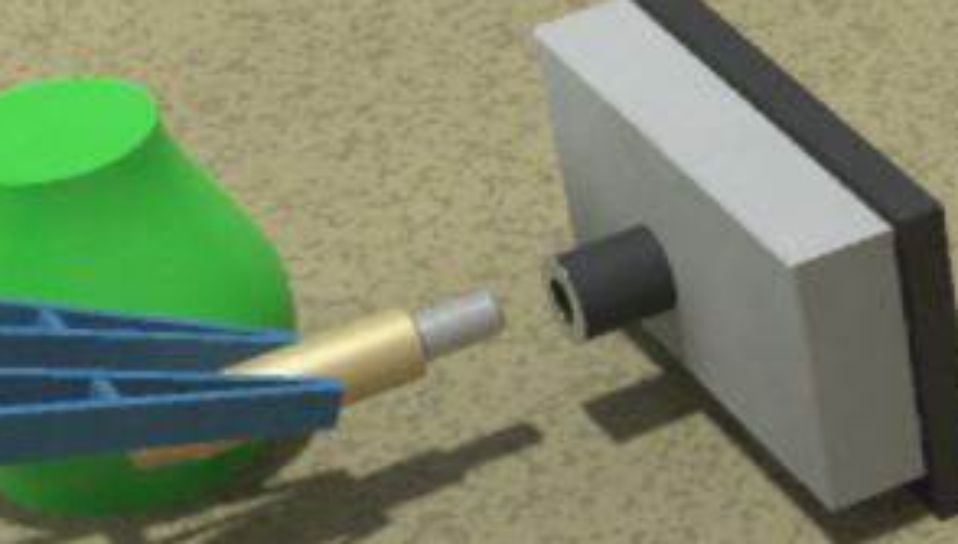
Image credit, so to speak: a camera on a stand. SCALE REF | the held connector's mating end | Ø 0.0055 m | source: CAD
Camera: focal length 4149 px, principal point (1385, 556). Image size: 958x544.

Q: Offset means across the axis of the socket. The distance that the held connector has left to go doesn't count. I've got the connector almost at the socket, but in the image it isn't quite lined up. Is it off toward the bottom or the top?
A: top
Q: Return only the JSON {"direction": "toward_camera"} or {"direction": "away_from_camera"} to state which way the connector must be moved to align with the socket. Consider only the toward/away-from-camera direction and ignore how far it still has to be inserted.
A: {"direction": "toward_camera"}
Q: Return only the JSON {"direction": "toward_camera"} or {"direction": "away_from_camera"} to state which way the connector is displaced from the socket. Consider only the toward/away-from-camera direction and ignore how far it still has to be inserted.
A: {"direction": "away_from_camera"}
